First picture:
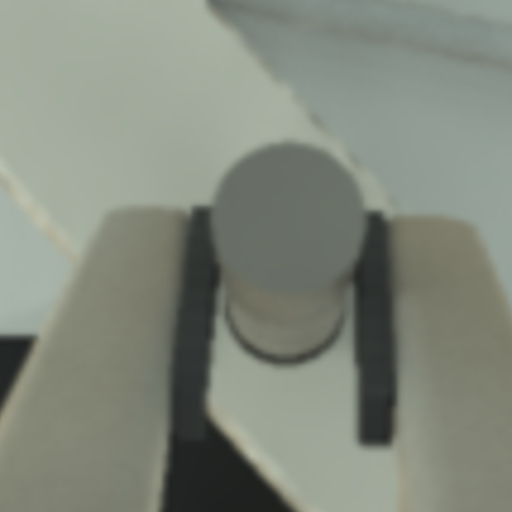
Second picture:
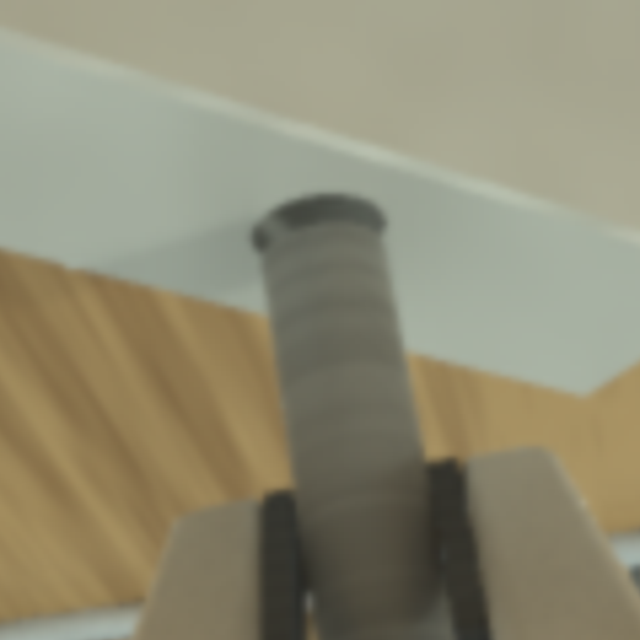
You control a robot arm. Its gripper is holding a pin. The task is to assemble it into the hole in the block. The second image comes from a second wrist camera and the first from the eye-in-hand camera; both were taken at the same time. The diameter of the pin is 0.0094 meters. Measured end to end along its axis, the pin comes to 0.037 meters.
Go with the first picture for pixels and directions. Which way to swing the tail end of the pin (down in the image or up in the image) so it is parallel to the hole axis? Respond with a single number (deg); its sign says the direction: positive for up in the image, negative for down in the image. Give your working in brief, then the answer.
Tip at (285, 298)
30 mm back along its center line: (287, 237)
If it were straight, that would be at (292, 238)
The difference has a component of 1.0 px up in the image
At about 15.23 px/mm, that's 1.0 / 15.23 = 0.1 mm
Its tail end leans asin(0.1 / 30) = 0° that way
Answer: 0
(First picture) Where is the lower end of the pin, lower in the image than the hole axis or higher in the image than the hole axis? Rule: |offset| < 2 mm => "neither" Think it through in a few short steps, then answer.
Tip at (285, 298), hole at (285, 304)
Gap along the axis ≈ 2.1 mm
Pushed straight in, it lands at (285, 302)
Its miss has a component of 2.5 px up in the image
Scale that way ≈ 11.95 px/mm
Offset = 2.5 / 11.95 = 0.2 mm
Answer: neither
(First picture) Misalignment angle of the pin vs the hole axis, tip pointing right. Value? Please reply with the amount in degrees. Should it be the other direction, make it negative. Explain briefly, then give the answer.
Tip at (285, 298)
30 mm back along its center line: (287, 237)
If it were straight, that would be at (292, 238)
The difference has a component of 4.7 px left
At about 15.43 px/mm, that's 4.7 / 15.43 = 0.3 mm
Its tail end leans asin(0.3 / 30) = 1° that way, so its tip points right
Answer: 1
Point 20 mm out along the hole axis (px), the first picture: (289, 269)
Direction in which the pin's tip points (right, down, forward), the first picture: [0.00, 0.14, 0.99]
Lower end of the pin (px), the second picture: (323, 256)
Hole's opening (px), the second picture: (318, 231)
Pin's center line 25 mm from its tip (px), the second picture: (377, 581)
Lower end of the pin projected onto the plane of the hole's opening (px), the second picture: (319, 232)
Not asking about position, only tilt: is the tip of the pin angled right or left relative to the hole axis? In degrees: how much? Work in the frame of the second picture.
Left, 1°
